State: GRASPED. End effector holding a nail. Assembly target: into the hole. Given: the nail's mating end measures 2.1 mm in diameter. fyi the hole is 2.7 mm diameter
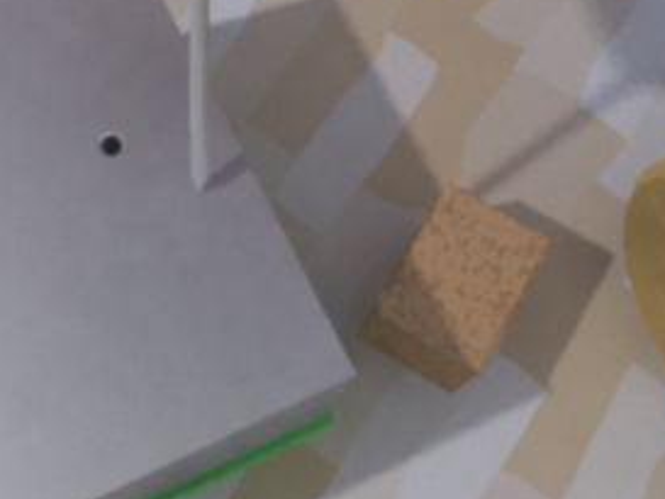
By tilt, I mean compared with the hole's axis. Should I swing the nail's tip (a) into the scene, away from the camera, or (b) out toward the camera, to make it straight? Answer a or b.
a
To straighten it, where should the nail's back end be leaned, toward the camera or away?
It should be leaned toward the camera.
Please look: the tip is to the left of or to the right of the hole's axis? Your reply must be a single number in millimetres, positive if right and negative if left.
10.7
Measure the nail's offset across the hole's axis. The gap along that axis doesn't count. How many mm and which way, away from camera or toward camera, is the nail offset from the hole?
6.7 mm toward the camera.
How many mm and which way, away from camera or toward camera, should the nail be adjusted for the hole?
6.7 mm away from the camera.
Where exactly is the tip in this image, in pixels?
(199, 191)
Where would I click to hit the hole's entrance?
(111, 144)
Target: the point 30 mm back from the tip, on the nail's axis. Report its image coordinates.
(199, 6)
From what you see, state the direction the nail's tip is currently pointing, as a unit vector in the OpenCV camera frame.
[0.00, 0.60, 0.80]
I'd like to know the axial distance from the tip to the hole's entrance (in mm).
0.2 mm
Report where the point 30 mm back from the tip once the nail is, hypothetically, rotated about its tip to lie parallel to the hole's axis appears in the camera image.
(206, 97)
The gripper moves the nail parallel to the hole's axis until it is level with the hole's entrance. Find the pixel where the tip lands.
(199, 192)
